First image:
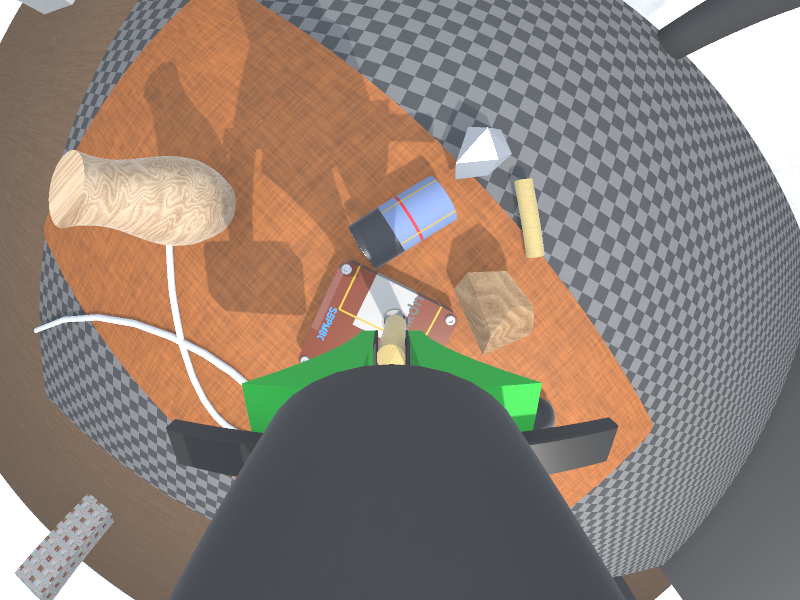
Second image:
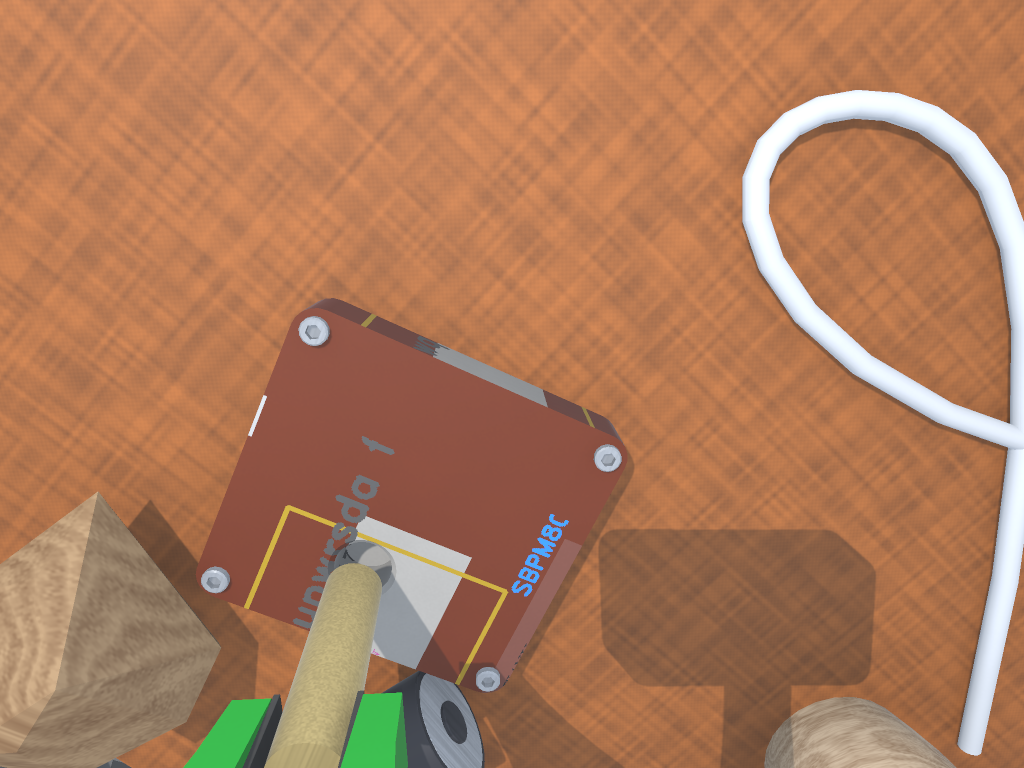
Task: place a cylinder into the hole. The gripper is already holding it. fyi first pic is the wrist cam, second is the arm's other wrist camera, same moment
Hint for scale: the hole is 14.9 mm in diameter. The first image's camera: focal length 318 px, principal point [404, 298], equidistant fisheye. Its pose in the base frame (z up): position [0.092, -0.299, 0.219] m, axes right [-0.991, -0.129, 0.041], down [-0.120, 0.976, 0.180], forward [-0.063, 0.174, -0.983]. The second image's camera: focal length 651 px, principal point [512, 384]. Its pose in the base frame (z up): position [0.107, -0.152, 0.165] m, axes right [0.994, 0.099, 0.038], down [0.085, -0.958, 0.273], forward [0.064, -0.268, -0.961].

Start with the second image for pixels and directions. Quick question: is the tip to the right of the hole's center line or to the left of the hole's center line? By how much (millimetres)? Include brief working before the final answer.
Tip at [353, 588], hole at [362, 570]
Gap along the axis ≈ 8.6 mm
Pushed straight in, it lands at [360, 569]
Its miss has a component of 2.0 px to the left
Scale that way ≈ 3.92 px/mm
Offset = 2.0 / 3.92 = 0.5 mm
Answer: 0.5 mm left
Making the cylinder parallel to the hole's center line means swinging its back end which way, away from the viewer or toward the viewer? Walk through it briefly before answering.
Tip at [353, 588]
50 mm back along its center line: [312, 751]
If it were straight, that would be at [296, 756]
The difference has a component of 8.6 px toward the viewer
At about 4.77 px/mm, that's 8.6 / 4.77 = 1.8 mm
Its back end leans asin(1.8 / 50) = 2° that way, so its tip points away from the viewer
Answer: Away
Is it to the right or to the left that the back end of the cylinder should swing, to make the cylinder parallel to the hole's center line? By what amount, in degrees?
2° left
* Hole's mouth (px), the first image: [394, 321]
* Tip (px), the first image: [395, 325]
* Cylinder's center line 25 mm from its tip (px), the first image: [393, 337]
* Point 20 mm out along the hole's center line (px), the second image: [346, 618]
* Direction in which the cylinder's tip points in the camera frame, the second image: [-0.09, -0.25, 0.96]
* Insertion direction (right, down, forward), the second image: [-0.04, -0.27, 0.96]
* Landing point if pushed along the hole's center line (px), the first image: [395, 321]
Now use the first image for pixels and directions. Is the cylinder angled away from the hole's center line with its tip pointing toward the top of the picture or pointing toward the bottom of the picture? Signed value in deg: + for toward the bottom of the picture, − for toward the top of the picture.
-1
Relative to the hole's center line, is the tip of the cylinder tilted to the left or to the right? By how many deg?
3° right
